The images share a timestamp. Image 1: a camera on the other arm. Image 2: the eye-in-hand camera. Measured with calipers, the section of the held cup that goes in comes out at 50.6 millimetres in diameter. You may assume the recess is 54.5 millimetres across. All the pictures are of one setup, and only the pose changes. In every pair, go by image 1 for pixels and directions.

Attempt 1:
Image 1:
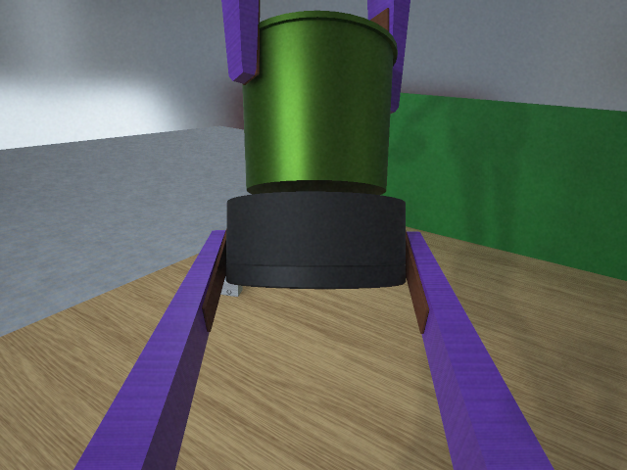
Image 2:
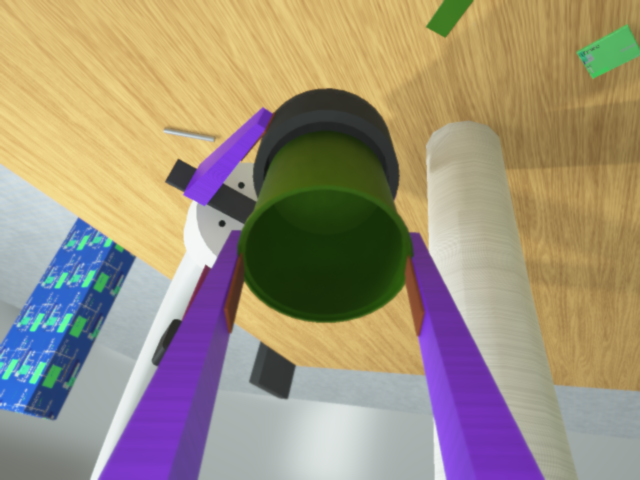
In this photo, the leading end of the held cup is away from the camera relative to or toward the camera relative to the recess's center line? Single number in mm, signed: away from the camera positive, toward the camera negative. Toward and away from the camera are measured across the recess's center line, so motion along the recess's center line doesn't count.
0.0
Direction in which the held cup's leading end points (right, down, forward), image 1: [-0.01, 1.00, -0.04]

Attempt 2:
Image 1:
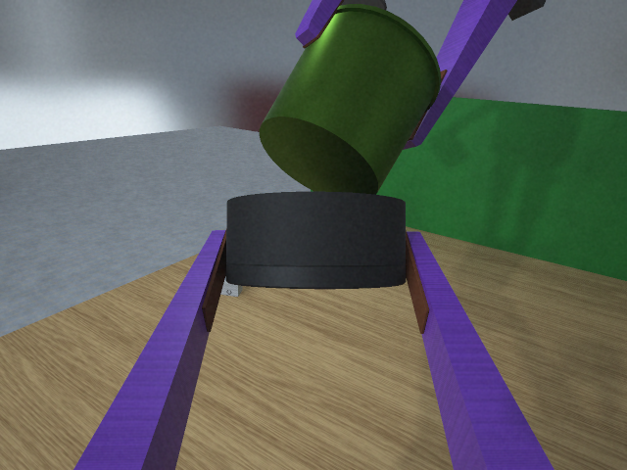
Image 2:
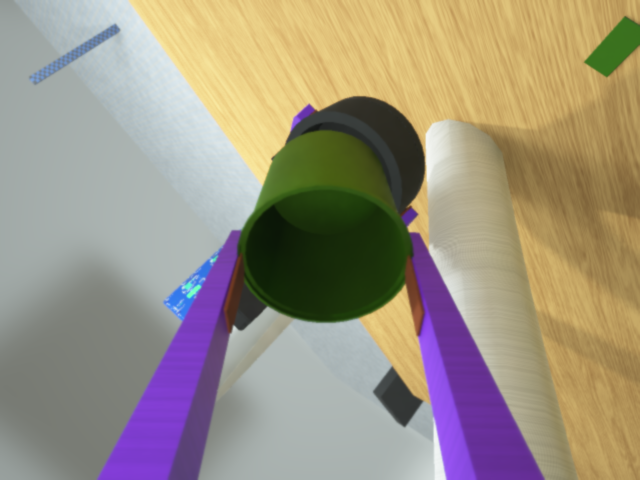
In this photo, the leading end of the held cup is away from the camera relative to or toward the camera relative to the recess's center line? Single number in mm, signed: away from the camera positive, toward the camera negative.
5.9
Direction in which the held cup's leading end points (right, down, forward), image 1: [-0.46, 0.84, -0.30]

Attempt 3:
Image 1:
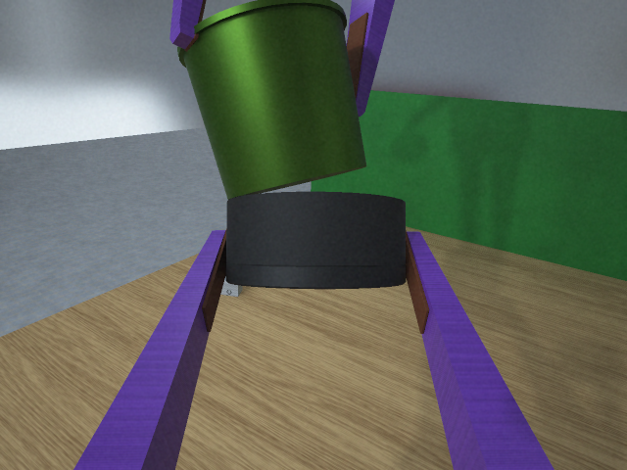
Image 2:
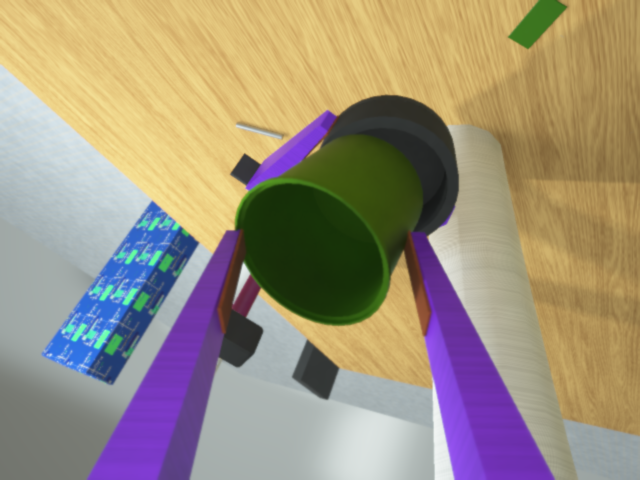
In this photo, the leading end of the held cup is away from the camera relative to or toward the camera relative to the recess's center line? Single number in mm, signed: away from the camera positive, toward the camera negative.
-2.9
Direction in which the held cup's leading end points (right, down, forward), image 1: [0.23, 0.97, 0.11]

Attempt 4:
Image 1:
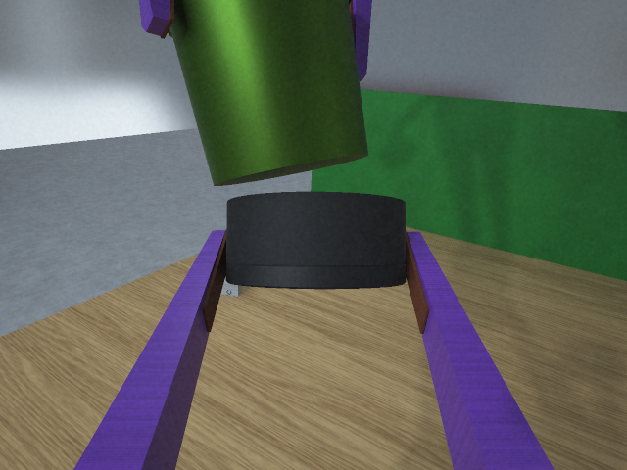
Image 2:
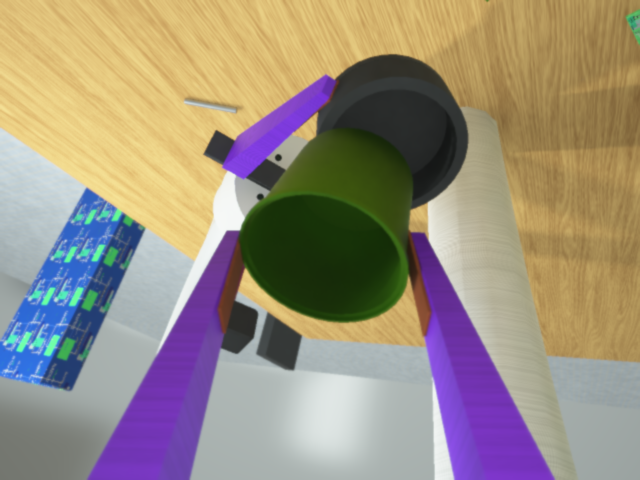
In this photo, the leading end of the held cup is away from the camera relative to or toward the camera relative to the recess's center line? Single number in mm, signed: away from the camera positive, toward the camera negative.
-16.8
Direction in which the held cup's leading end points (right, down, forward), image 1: [0.19, 0.98, 0.11]

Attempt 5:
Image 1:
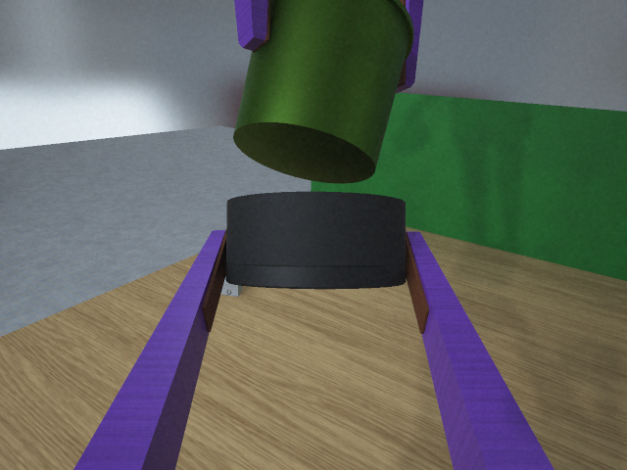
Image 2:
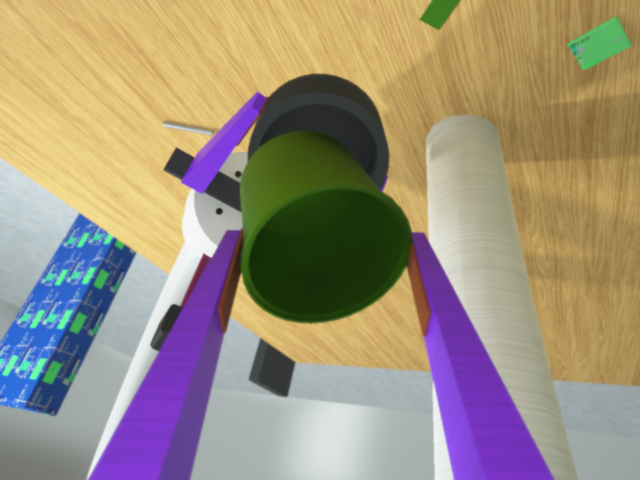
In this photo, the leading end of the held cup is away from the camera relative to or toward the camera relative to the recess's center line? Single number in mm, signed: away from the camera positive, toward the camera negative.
-6.7
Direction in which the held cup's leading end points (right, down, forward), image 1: [-0.22, 0.96, -0.17]
